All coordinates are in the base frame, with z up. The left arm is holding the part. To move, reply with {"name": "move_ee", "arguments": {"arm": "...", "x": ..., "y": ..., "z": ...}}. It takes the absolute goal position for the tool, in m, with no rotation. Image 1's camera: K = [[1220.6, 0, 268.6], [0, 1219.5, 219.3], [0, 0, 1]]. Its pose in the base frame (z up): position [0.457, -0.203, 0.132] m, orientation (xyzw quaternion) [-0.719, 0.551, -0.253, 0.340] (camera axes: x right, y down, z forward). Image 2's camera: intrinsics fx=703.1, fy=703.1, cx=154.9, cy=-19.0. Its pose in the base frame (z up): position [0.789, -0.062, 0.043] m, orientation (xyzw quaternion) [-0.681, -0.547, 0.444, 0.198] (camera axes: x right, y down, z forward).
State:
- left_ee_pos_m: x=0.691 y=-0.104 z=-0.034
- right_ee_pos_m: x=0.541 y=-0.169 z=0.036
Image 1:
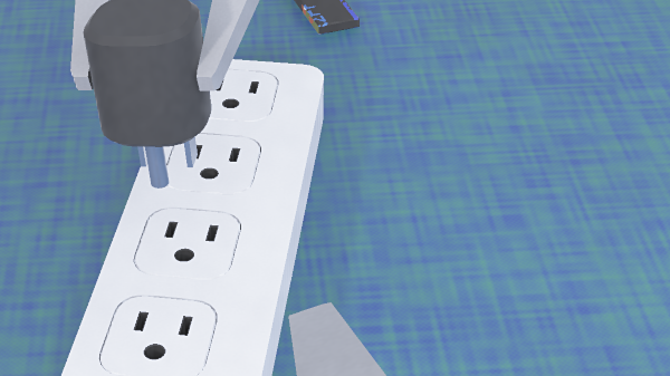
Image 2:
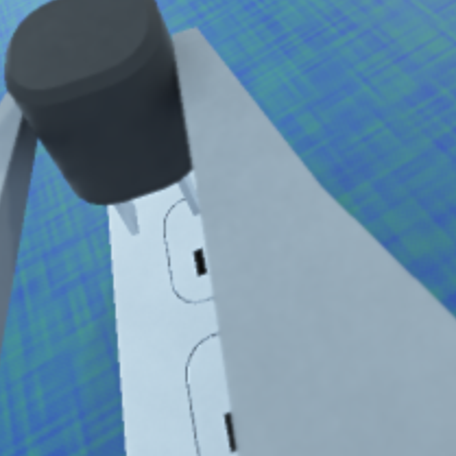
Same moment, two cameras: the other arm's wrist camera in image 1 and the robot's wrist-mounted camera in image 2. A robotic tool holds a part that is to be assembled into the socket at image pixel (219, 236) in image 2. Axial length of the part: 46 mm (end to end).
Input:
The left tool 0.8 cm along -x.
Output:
{"name": "move_ee", "arguments": {"arm": "left", "x": 0.683, "y": -0.104, "z": -0.034}}
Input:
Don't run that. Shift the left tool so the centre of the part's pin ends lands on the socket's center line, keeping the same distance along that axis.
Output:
{"name": "move_ee", "arguments": {"arm": "left", "x": 0.673, "y": -0.106, "z": -0.034}}
